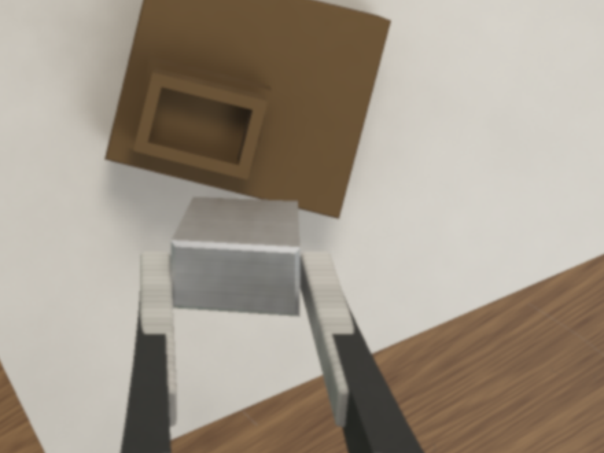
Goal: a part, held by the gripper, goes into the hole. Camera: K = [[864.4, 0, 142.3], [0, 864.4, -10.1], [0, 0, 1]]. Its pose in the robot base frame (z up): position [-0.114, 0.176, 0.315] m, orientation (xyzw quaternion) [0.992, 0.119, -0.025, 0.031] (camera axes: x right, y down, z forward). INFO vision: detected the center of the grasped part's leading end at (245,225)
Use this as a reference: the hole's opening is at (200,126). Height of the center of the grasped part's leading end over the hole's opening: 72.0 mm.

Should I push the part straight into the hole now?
Not yet. Tilt the part's back end 6 degrees right and 4 degrees toward the bottom of the picture, pivoting on its tip. Turn it 14 degrees clockwise, as seen from its back end. Move the part 9.8 mm left and 7.9 mm toward the top of the picture. Then slide it straight in.

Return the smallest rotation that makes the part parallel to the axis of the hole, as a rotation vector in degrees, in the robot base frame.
[3, 7, 0]

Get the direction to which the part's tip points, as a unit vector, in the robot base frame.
[0.13, -0.05, -0.99]
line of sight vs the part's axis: 14 degrees
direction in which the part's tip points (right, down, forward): [0.17, 0.02, 0.99]
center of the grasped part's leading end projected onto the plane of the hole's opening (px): (231,151)
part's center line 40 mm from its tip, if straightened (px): (258,295)
